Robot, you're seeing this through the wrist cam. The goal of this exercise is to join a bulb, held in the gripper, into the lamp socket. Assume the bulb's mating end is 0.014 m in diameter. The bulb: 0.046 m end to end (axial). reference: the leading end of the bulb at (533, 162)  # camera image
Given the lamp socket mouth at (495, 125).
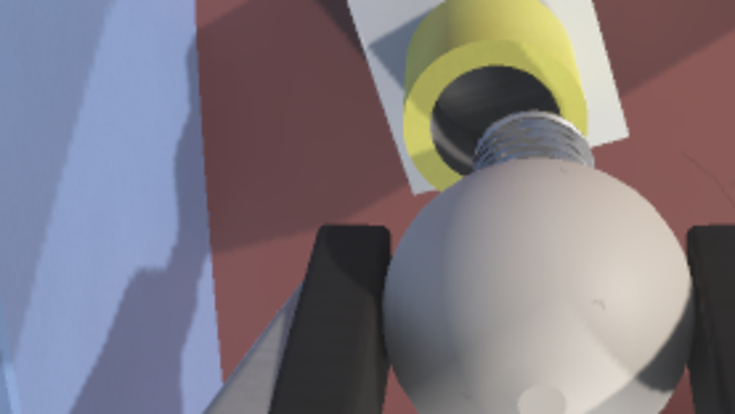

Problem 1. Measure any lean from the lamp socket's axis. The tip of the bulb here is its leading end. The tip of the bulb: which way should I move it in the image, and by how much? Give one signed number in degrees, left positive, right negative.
3°

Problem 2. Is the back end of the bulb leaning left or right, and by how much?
Left, 3°

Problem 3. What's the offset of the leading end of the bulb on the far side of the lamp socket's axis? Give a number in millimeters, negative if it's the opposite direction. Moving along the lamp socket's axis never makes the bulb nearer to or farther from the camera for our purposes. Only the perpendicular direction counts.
4
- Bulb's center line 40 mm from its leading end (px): (540, 366)
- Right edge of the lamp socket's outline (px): (561, 117)
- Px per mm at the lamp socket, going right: 8.8
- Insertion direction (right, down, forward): [-0.07, -0.29, 0.96]
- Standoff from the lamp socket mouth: 2 mm
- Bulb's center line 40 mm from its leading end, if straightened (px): (562, 363)
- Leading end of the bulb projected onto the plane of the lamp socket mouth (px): (531, 153)
